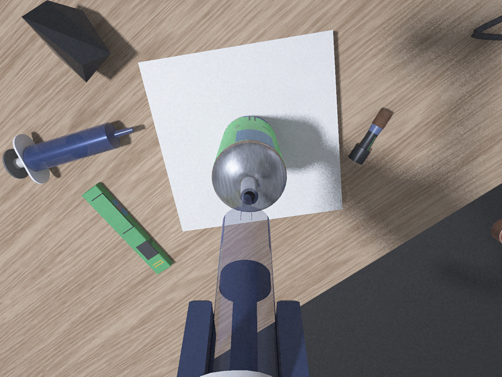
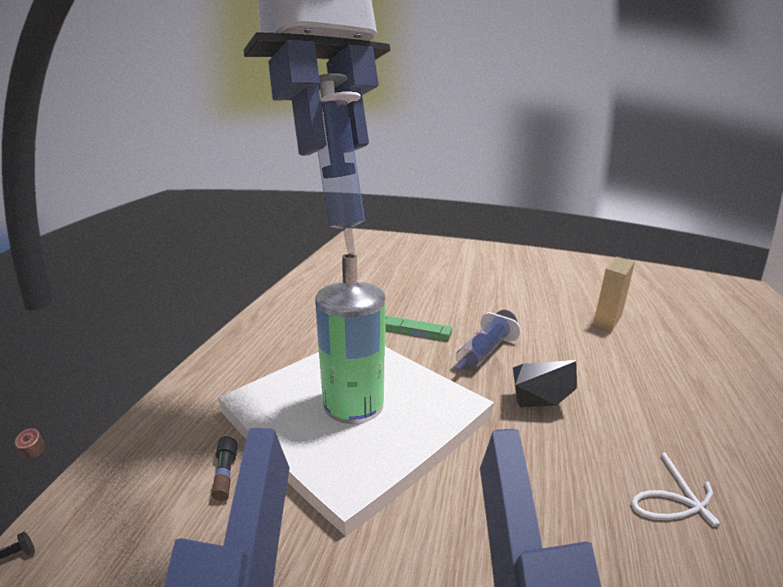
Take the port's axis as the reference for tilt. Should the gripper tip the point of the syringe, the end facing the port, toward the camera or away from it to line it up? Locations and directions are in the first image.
Away from it
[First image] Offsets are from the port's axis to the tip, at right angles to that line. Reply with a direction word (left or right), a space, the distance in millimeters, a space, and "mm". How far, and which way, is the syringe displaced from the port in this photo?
left 1.4 mm
